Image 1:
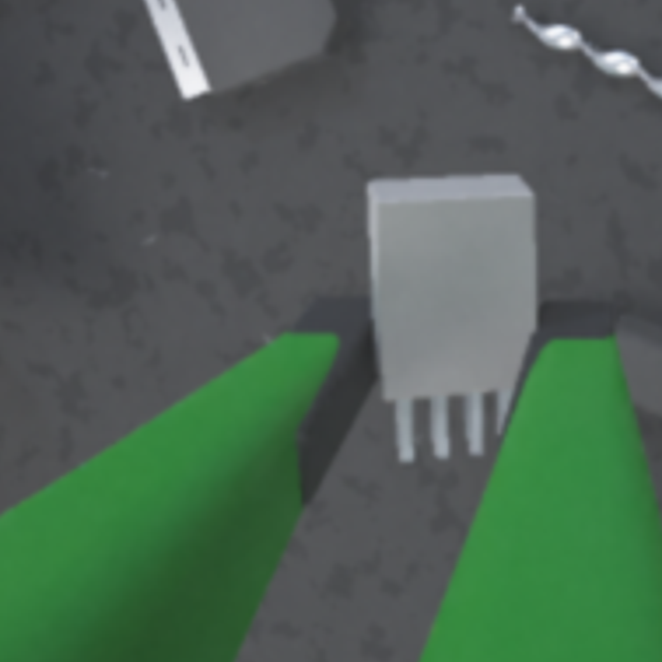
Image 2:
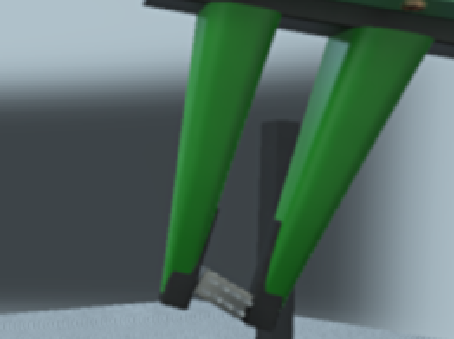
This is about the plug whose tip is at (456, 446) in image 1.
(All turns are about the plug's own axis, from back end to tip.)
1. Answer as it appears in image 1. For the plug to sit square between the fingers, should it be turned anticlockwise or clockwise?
Clockwise
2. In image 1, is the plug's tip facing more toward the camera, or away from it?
Away
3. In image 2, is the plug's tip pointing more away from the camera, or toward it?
Toward
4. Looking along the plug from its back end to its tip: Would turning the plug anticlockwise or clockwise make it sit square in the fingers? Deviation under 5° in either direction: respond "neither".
Clockwise
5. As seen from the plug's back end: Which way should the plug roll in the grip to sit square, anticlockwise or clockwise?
Clockwise
